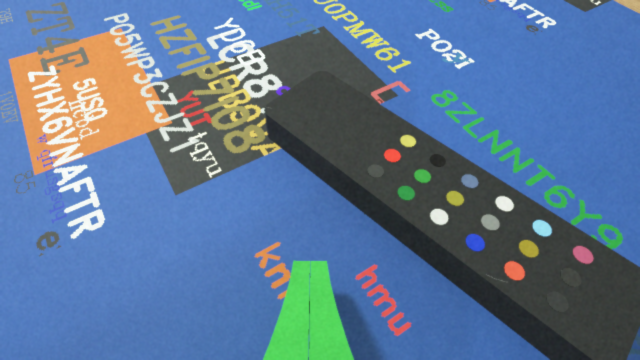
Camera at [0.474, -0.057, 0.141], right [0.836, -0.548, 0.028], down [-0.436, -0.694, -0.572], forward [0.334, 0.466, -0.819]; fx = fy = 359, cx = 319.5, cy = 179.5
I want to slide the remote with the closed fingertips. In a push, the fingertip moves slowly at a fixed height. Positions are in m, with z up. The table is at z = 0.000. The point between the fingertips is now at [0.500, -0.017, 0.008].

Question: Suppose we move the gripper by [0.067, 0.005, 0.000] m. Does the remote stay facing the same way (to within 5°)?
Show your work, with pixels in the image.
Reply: The push goes from [309, 277] to [430, 189].
In the image, it goes mostly right.
The center of mass is at [424, 193].
The push's line passes through the center of mass.
Pushing right, through the center of mass, slides it with almost no turn.
Answer: Yes.

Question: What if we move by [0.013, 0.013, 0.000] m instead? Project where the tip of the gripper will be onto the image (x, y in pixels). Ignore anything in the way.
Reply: [319, 233]

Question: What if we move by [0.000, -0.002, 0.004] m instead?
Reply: [313, 277]
